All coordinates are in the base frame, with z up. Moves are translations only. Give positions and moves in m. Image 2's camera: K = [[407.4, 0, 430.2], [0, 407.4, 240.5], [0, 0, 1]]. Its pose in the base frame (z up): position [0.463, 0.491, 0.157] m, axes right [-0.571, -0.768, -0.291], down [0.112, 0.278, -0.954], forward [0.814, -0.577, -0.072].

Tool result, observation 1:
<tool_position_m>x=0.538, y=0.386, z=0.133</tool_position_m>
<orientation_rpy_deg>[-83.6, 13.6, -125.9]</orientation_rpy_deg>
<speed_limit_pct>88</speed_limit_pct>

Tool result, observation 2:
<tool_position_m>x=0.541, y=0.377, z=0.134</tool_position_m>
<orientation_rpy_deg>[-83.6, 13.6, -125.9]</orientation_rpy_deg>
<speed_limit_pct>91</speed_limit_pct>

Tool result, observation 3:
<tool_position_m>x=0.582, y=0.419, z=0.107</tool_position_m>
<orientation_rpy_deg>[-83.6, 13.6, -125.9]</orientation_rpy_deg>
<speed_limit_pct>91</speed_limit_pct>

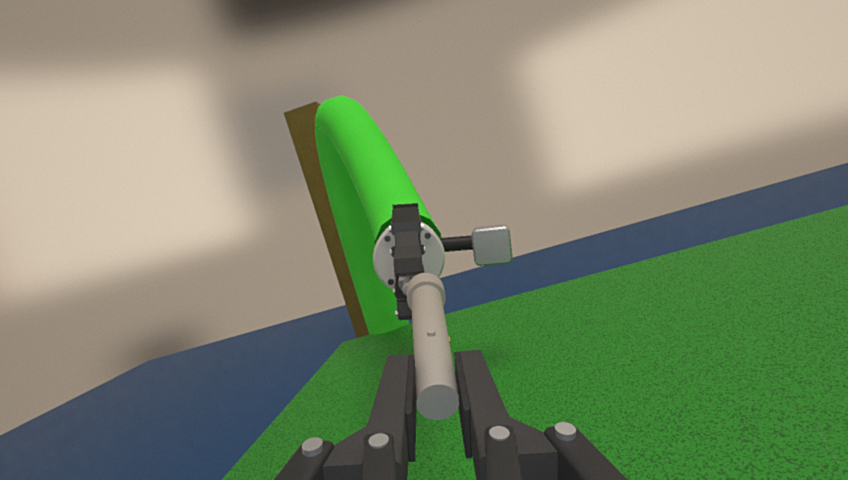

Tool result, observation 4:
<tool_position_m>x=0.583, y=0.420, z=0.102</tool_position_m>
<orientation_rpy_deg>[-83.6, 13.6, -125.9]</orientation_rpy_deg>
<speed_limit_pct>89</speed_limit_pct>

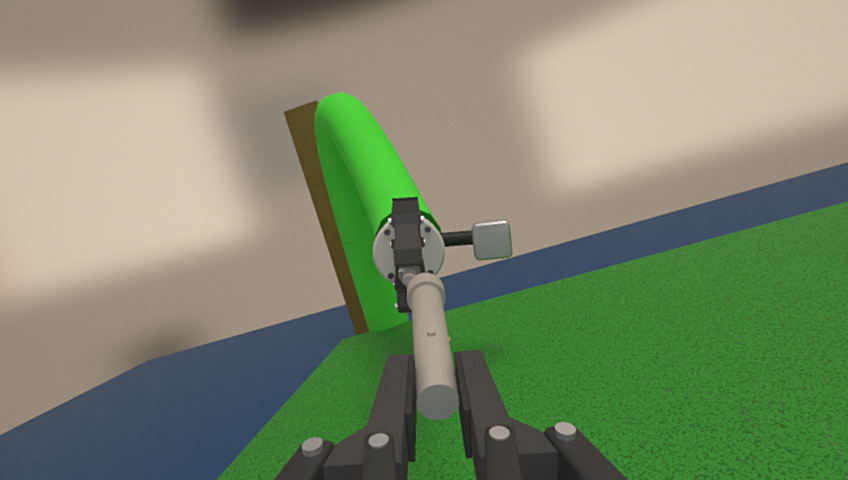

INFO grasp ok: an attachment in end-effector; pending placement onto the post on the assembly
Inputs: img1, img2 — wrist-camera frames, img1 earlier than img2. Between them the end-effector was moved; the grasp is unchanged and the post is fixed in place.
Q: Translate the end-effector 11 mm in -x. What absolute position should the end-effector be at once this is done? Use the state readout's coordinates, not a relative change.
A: x=0.572, y=0.420, z=0.102
